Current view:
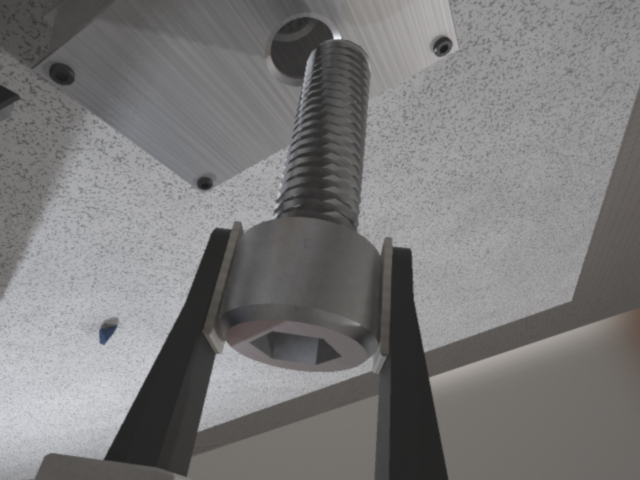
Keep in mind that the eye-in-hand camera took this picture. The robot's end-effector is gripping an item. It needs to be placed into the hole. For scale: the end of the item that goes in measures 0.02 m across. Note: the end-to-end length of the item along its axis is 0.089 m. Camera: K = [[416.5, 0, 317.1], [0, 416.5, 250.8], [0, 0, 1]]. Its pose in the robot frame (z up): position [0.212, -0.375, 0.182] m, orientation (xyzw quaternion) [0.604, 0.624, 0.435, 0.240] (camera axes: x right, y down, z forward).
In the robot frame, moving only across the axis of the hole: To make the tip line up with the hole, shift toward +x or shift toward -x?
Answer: +x
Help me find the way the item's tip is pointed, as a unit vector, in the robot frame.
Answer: [-0.03, 0.34, -0.94]
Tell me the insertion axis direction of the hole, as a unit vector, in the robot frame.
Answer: [0.00, 0.00, -1.00]
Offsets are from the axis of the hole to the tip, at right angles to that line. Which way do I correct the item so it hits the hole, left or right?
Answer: left
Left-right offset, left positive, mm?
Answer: -8.4 mm
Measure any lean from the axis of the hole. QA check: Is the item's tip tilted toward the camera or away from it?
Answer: The tip is tilted 8° away from the camera.
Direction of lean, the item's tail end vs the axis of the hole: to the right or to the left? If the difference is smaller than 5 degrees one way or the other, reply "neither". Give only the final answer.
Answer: left
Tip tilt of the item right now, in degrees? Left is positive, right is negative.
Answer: -18°
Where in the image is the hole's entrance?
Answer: [303, 52]
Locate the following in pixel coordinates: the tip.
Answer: [339, 68]
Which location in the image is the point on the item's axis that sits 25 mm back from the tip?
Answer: [330, 123]
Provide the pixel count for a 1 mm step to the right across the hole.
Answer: 3.2
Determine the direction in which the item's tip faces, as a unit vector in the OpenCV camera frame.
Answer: [0.12, -0.84, 0.54]
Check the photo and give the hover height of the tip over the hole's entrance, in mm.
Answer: 11.0
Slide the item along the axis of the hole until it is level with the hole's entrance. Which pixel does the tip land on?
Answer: [330, 47]
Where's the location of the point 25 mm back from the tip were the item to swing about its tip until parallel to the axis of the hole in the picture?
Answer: [362, 123]
